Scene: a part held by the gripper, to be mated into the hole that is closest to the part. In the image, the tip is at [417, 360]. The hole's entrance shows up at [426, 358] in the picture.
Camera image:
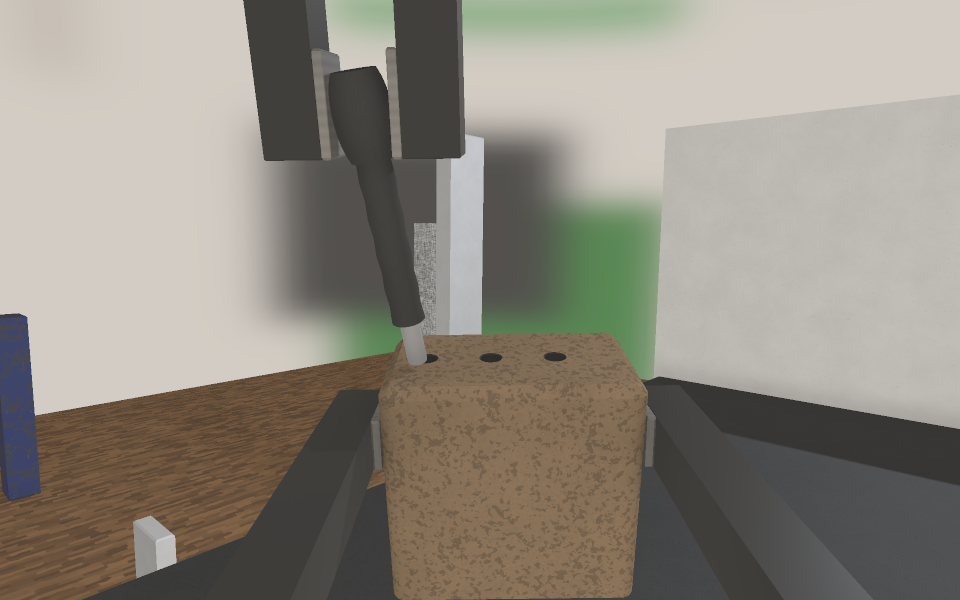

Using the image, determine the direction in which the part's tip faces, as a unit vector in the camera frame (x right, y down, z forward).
[0.14, 0.89, 0.44]

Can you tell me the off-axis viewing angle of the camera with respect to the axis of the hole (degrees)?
67°

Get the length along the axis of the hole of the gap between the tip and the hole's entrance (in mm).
1 mm

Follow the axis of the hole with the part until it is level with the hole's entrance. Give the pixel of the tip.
[418, 364]

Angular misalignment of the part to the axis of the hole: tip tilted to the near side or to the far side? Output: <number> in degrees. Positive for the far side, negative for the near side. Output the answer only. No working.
7

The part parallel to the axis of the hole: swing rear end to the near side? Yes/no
No

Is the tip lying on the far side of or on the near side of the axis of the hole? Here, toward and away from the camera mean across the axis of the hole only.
Near side

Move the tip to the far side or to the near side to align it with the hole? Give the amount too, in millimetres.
Far side, 4 mm

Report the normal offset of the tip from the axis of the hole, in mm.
4 mm
